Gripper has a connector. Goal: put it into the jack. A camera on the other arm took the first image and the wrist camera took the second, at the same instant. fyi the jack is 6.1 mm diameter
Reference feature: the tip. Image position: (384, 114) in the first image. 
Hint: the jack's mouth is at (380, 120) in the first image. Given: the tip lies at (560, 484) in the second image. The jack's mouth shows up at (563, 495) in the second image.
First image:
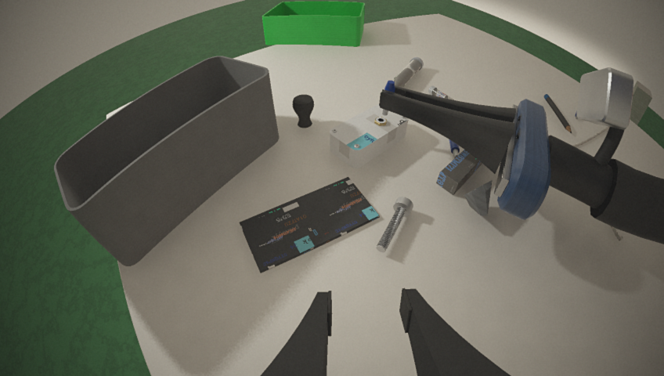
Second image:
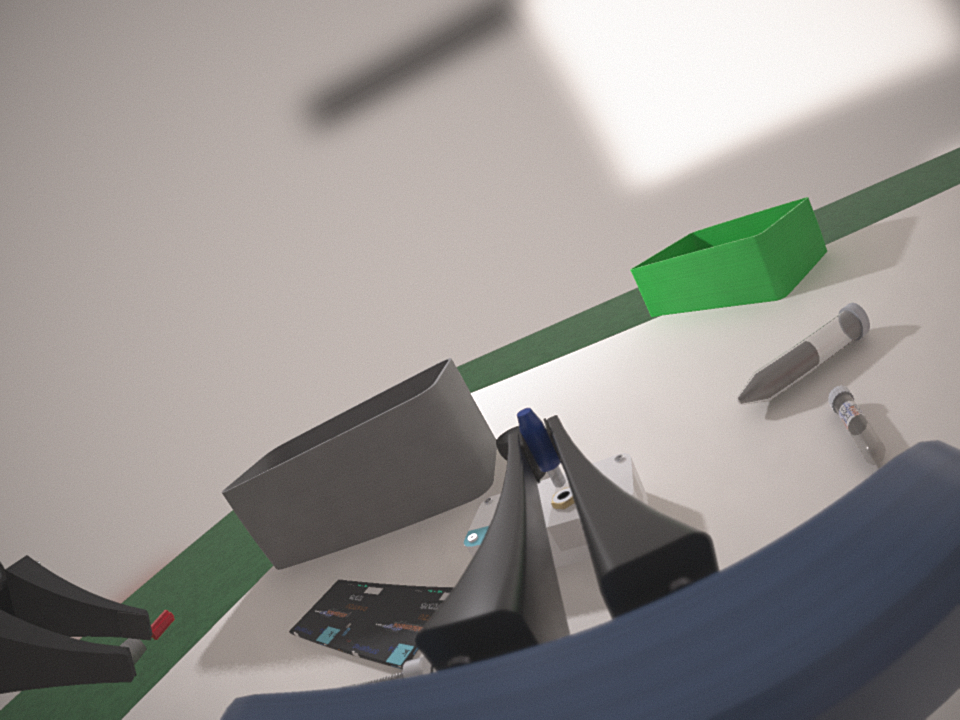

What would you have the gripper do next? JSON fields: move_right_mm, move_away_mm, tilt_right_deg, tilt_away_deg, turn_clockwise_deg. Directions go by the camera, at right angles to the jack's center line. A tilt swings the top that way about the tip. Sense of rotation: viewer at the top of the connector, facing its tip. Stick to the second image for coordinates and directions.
{"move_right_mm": -1.2, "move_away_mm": 2.9, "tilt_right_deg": 0, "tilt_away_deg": 3, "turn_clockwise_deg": 0}
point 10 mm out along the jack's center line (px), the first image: (381, 111)
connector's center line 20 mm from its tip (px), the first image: (388, 97)
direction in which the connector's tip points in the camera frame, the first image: [-0.04, 0.64, 0.76]
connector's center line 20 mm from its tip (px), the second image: (541, 447)
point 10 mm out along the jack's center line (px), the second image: (554, 477)
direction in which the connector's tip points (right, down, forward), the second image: [0.46, 0.86, 0.22]
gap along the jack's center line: 0.69 cm
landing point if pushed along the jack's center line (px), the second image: (567, 497)
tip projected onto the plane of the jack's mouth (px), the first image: (384, 120)

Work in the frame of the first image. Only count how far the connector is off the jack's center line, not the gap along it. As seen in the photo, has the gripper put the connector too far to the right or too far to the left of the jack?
It has put it too far to the right.

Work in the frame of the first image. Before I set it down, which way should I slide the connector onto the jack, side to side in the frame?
Left
